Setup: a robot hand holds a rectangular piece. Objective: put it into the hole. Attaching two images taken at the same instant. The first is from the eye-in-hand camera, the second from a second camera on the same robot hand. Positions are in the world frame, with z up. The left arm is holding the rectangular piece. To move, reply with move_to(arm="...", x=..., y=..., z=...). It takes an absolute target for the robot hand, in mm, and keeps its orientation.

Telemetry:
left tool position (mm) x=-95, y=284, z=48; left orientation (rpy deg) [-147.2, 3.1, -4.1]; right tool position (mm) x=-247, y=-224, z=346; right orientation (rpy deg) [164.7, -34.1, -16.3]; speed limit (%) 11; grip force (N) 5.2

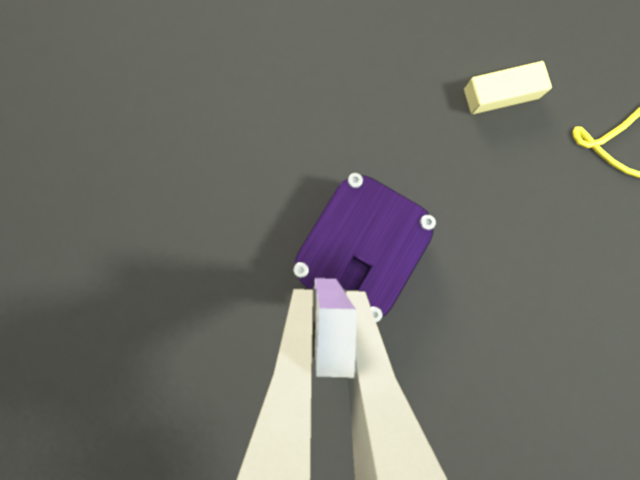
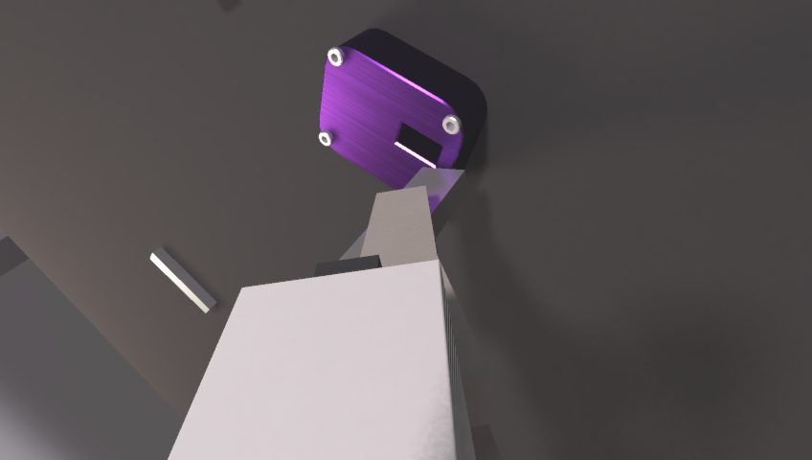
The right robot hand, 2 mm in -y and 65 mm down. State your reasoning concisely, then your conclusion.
Now at x=-247, y=-224, z=346
Move by x=0, y=-2, z=-65
x: -247 + 0 = -247
y: -224 - 2 = -226
z: 346 - 65 = 281
Answer: move_to(arm="right", x=-247, y=-226, z=281)
